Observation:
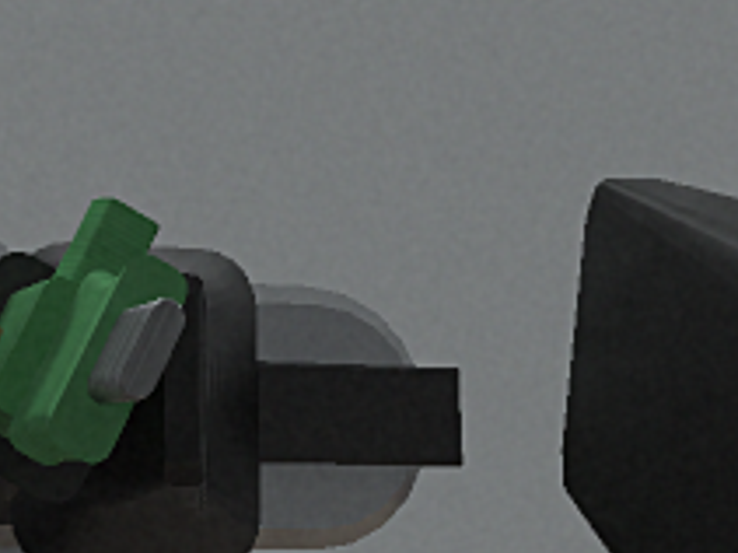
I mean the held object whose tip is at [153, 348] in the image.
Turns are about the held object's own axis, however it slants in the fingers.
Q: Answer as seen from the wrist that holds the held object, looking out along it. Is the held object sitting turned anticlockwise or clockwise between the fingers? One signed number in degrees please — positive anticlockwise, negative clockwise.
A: 27

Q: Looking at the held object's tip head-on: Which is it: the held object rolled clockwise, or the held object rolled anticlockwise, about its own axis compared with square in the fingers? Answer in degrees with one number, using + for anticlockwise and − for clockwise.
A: -27
